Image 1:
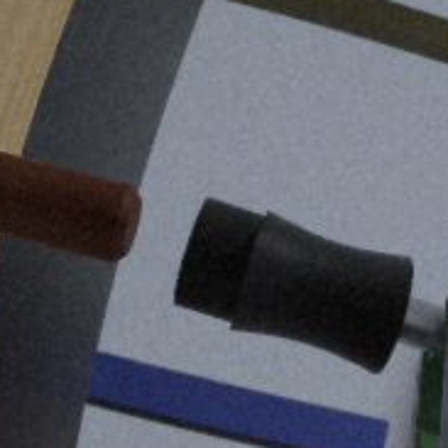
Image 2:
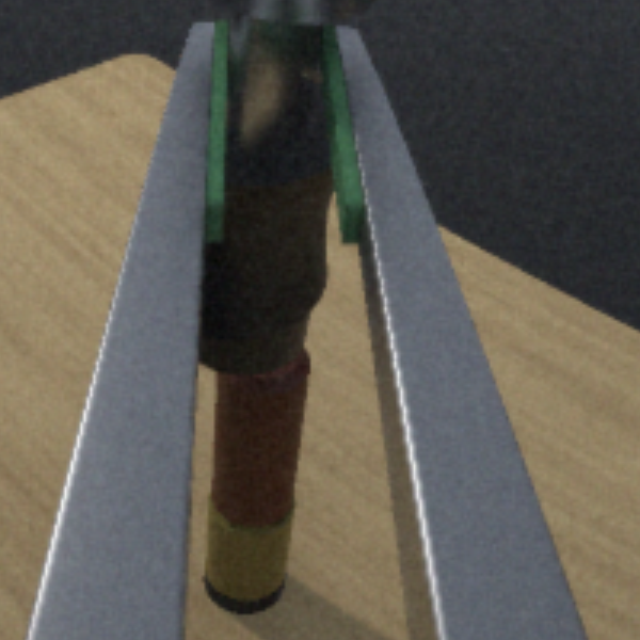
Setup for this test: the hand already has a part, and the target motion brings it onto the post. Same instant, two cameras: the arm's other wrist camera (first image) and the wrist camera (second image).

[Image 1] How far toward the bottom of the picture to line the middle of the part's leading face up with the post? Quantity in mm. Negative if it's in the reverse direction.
-2

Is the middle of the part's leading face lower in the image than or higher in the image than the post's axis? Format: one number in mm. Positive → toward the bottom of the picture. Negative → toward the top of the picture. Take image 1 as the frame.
2

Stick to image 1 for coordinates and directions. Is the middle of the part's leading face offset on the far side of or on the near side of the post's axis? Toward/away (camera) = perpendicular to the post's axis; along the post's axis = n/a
near side

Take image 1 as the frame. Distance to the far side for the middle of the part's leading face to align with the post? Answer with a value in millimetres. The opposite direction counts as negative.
9

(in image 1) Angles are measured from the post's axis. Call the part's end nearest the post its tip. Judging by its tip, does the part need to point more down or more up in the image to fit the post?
down

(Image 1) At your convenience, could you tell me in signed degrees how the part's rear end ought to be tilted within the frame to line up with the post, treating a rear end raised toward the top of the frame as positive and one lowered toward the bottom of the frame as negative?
+3°
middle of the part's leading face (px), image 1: [190, 250]
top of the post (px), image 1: [132, 227]
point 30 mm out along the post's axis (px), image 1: [276, 264]
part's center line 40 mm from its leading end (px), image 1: [390, 314]
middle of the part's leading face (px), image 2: [239, 327]
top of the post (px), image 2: [264, 353]
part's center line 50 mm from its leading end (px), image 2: [275, 61]
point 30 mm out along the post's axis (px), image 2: [275, 220]
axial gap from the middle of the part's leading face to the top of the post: 14 mm
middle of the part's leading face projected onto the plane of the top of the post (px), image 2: [235, 383]
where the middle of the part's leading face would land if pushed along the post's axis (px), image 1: [122, 232]

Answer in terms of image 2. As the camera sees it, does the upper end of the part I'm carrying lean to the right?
Yes

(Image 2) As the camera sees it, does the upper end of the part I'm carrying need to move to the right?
No

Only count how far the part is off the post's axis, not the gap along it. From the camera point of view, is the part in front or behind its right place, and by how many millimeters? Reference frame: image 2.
In front, 8 mm

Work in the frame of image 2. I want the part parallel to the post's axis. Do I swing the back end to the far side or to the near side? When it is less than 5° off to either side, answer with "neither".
neither

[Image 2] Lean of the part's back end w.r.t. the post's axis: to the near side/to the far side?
near side
